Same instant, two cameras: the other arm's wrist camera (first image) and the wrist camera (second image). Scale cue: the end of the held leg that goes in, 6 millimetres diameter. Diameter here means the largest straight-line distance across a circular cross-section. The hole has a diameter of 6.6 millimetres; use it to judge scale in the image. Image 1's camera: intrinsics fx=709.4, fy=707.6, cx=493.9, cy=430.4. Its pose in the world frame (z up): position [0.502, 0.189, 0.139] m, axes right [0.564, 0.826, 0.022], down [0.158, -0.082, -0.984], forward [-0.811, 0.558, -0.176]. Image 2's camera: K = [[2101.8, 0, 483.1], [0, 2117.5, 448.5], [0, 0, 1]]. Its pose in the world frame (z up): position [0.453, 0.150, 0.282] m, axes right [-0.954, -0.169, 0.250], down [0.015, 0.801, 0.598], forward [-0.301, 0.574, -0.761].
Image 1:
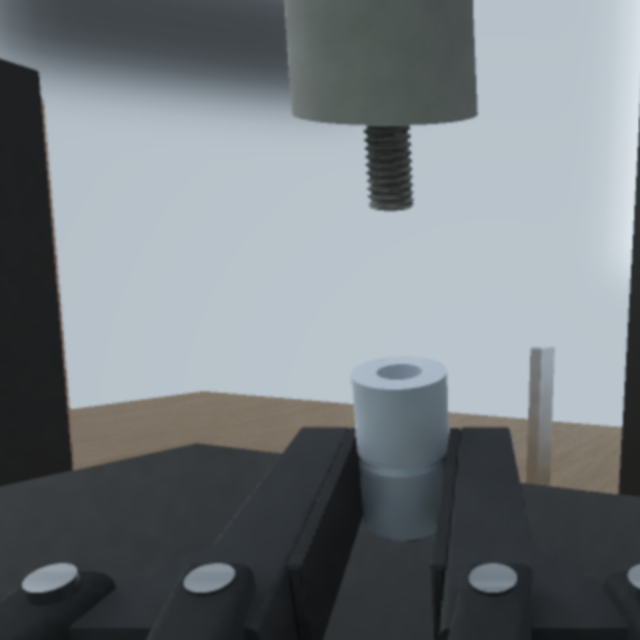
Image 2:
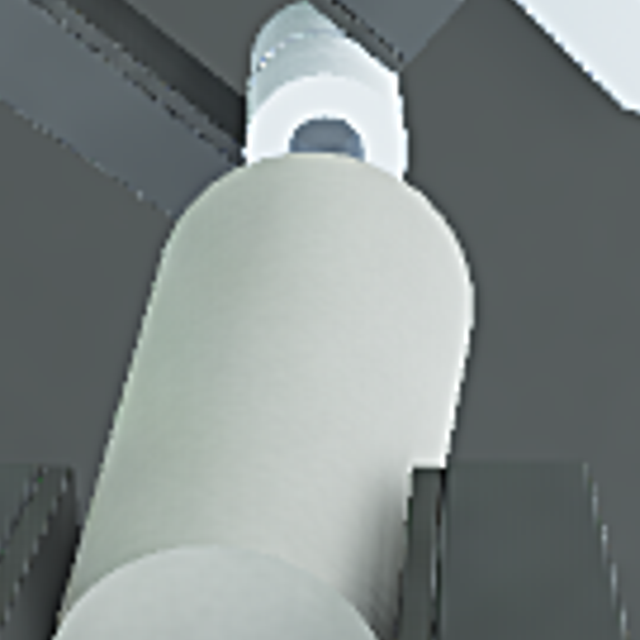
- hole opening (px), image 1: (399, 371)
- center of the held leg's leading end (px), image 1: (391, 206)
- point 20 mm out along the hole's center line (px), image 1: (390, 227)
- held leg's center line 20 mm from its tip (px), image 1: (381, 27)
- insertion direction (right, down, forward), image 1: [0.00, 0.91, 0.42]
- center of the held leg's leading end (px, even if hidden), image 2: (326, 255)
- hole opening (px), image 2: (326, 153)
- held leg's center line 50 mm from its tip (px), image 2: (253, 560)
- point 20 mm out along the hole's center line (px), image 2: (329, 240)
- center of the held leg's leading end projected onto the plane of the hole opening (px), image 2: (323, 155)
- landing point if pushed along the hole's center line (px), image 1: (401, 371)
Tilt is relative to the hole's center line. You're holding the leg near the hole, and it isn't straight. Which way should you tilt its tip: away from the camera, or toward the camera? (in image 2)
toward
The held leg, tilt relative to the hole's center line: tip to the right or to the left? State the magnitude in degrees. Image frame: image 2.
right, 5 degrees
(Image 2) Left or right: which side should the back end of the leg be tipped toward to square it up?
Right
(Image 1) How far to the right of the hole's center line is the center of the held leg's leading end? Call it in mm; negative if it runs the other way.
0.2
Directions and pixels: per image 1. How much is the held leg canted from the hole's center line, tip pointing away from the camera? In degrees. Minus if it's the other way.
6
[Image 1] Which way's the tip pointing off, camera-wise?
Away from the camera.
